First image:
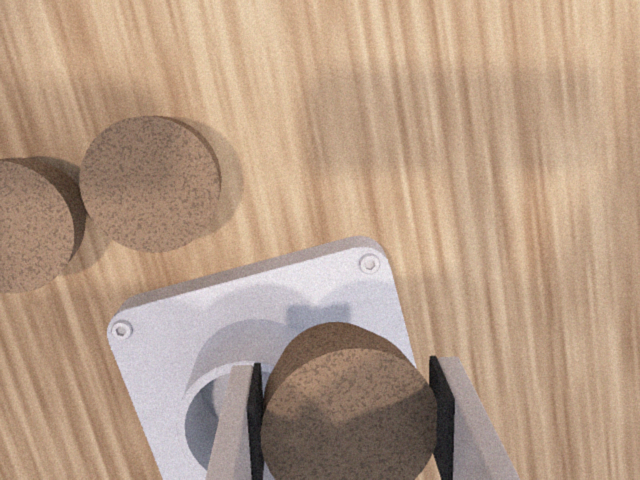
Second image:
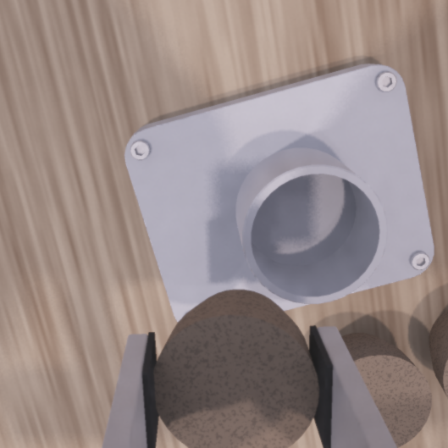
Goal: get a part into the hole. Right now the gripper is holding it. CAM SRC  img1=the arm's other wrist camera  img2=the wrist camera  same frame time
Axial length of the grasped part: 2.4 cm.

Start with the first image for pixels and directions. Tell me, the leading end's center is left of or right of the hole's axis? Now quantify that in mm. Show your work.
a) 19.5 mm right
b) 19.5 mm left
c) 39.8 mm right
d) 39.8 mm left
Leading end at (332, 374), hole at (250, 429)
Gap along the axis ≈ 13.2 mm
Pushed straight in, it lands at (330, 350)
Its miss has a component of 76.4 px right
Scale that way ≈ 3.92 px/mm
Offset = 76.4 / 3.92 = 19.5 mm
Final answer: a

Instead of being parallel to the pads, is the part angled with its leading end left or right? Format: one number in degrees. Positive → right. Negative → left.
-6

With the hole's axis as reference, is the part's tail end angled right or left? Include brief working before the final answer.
Leading end at (332, 374)
20 mm back along its center line: (347, 420)
If it were straight, that would be at (336, 421)
The difference has a component of 10.9 px right
At about 4.93 px/mm, that's 10.9 / 4.93 = 2.2 mm
Its tail end leans asin(2.2 / 20) = 6° that way, so its leading end points left
Final answer: right

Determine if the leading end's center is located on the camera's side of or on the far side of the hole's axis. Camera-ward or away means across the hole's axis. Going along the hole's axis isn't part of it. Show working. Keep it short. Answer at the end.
The first image: leading end at (332, 374), hole at (250, 429)
The second image: leading end at (239, 337), hole at (315, 237)
Let g be the gap along the axis, d the offset away from the first image's camera, and s the offset to the right in the first image
s ≈ 19.5 mm
In the first image it looks -14.3 mm out along the axis: 0.53 g + 0.84 d - 0.09 s = -14.3
In the second image it looks 11.5 mm out along the axis: 0.35 g - 0.76 d - 0.55 s = 11.5
Solving: g = 13.1 mm, d = -23.2 mm
Final answer: camera's side
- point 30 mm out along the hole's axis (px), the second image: (341, 279)
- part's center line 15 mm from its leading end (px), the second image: (236, 368)
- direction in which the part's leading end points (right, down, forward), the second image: [0.09, -0.28, 0.96]
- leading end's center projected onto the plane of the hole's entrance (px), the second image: (235, 315)

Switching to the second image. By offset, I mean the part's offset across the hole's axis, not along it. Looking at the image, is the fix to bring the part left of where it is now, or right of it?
The fix is to bring it right.

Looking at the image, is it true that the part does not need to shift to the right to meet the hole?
No
